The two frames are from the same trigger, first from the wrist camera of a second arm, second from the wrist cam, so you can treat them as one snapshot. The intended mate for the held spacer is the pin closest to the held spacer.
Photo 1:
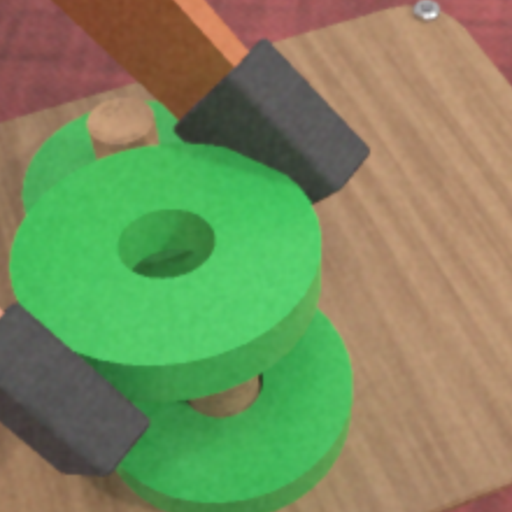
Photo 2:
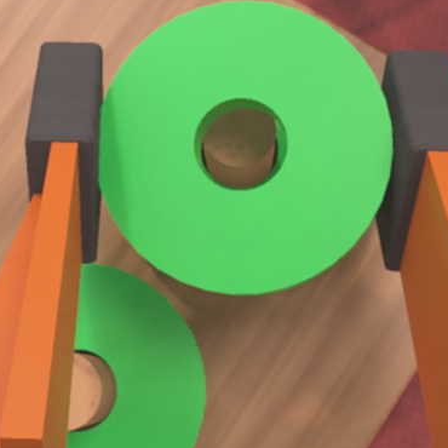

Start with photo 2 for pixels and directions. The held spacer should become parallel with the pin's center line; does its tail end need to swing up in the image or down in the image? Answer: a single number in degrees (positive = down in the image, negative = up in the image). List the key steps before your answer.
Lower end at [245, 152]
10 mm back along its center line: [238, 140]
If it were straight, that would be at [245, 137]
The difference has a component of 3.5 px down in the image
At about 7.52 px/mm, that's 3.5 / 7.52 = 0.5 mm
Its tail end leans asin(0.5 / 10) = 3° that way, so its lower end points up in the image
=> -3
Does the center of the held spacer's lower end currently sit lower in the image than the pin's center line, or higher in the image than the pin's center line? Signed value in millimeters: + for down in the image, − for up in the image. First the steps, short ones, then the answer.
Lower end at [245, 152], pin at [238, 130]
Gap along the axis ≈ 8.2 mm
Pushed straight on, it lands at [245, 164]
Its miss has a component of 33.9 px down in the image
Scale that way ≈ 6.68 px/mm
Offset = 33.9 / 6.68 = 5.1 mm
=> 5.1
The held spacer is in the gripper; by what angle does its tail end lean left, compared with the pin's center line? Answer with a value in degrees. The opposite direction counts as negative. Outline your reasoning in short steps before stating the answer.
Lower end at [245, 152]
10 mm back along its center line: [238, 140]
If it were straight, that would be at [245, 137]
The difference has a component of 6.8 px left
At about 7.73 px/mm, that's 6.8 / 7.73 = 0.9 mm
Its tail end leans asin(0.9 / 10) = 5° that way, so its lower end points right
=> 5
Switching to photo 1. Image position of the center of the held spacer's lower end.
[172, 282]
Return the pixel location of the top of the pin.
[213, 330]
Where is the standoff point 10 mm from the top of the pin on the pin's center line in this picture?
[205, 286]
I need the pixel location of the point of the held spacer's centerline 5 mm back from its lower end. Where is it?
[168, 255]
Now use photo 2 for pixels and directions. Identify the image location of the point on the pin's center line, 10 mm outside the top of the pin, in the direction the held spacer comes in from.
[238, 114]
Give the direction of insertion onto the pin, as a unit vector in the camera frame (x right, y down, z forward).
[0.08, 0.21, 0.97]
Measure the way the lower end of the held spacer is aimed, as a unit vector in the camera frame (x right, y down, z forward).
[0.17, 0.16, 0.97]
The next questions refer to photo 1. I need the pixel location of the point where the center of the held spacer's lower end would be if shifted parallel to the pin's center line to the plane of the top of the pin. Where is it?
[180, 317]
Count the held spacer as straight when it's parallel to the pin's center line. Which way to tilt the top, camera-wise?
Toward the camera.
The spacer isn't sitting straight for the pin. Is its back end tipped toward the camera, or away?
Away
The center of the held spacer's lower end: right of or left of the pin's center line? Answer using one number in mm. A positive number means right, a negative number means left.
-4.1
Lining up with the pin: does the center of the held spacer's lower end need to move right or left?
right
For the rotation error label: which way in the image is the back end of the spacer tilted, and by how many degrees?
Right, 2°
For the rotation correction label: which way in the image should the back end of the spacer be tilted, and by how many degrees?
Left, 2°
